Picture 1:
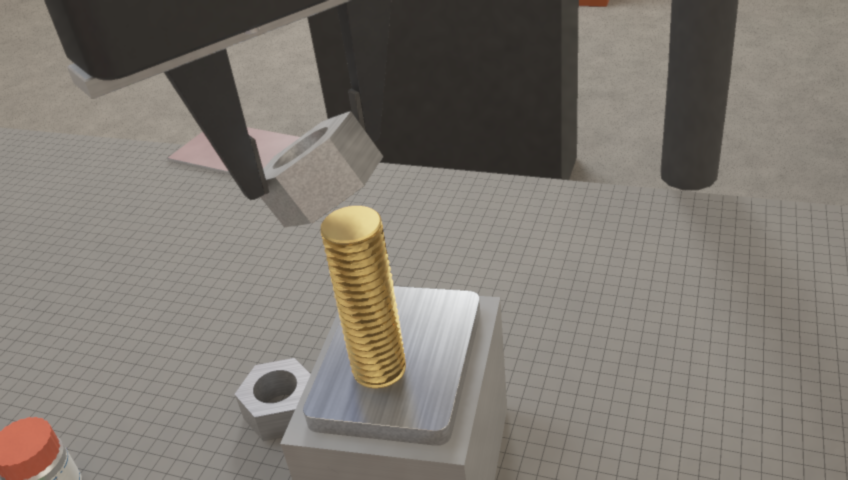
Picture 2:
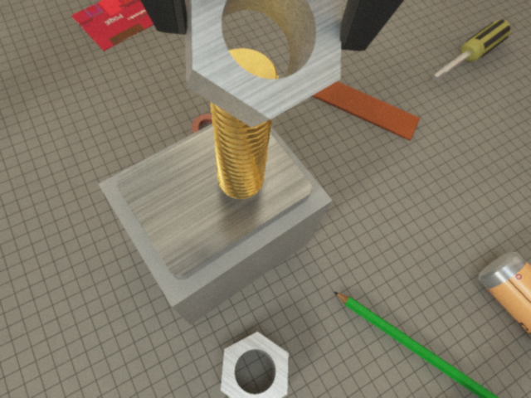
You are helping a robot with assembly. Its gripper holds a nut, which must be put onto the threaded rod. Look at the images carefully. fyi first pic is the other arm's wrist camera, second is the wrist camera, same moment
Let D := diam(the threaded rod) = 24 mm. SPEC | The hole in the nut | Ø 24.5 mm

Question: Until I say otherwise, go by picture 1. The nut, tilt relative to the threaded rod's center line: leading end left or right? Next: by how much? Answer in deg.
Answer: right, 24.8 degrees

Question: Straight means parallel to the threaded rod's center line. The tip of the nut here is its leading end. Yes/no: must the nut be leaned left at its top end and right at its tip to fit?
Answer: no

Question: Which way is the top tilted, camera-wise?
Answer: Away from the camera.

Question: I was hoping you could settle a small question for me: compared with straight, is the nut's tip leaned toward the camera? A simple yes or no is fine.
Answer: Yes

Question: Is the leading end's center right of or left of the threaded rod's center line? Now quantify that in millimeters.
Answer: left, 4 mm

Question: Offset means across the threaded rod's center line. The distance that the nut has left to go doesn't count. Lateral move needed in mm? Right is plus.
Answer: 4 mm

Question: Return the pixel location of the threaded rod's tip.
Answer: [350, 222]

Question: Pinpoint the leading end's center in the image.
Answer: [333, 192]

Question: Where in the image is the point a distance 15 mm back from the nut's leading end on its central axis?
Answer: [309, 159]

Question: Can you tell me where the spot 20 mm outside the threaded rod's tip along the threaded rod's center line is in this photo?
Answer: [341, 177]

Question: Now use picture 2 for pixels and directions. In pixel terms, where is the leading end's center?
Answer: [250, 52]

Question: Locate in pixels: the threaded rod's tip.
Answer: [243, 73]

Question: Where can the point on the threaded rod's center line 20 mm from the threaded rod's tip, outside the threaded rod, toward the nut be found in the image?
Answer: [244, 24]

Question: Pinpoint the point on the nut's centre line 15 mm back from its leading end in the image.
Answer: [264, 35]

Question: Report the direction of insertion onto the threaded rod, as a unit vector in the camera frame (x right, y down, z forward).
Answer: [-0.07, 0.40, 0.91]

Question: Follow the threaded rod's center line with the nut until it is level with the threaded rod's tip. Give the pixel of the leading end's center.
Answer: [249, 82]

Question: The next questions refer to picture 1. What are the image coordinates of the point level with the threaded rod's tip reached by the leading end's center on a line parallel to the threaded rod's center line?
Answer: [340, 221]

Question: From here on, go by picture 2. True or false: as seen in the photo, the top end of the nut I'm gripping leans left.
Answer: False

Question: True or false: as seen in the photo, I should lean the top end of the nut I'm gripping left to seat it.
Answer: True

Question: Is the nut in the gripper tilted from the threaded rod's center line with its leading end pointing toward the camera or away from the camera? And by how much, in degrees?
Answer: away, 27.8 degrees

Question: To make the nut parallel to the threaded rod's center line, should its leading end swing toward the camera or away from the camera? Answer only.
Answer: toward
